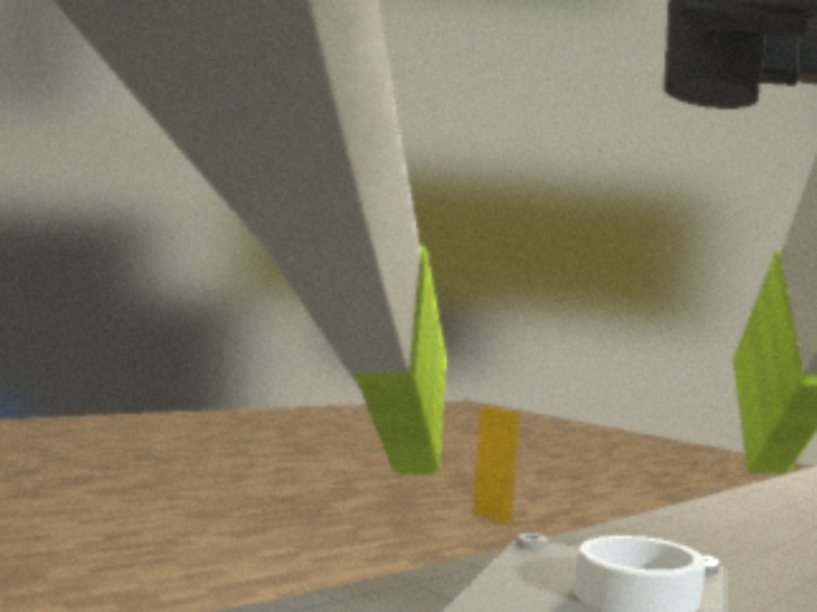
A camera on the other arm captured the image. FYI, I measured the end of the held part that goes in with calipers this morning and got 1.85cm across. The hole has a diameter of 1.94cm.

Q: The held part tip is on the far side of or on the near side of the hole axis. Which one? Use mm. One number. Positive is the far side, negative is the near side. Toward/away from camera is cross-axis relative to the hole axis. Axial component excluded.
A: 0

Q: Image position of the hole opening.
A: (642, 553)

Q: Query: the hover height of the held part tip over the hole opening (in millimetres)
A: 84

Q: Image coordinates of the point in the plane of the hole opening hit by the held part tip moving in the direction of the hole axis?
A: (667, 556)

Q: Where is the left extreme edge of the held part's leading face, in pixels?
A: (663, 89)

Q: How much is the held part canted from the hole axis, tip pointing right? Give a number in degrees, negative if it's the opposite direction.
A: -2

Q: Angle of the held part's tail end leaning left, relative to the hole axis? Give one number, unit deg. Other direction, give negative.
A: -2

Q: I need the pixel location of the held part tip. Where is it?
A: (710, 94)

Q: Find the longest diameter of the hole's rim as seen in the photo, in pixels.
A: 104

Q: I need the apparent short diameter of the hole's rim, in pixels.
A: 29

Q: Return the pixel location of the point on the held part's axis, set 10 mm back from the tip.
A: (715, 44)

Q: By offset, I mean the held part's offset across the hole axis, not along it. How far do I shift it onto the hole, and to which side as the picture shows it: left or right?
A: 5 mm to the left

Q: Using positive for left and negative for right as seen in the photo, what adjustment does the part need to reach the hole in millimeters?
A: +5 mm
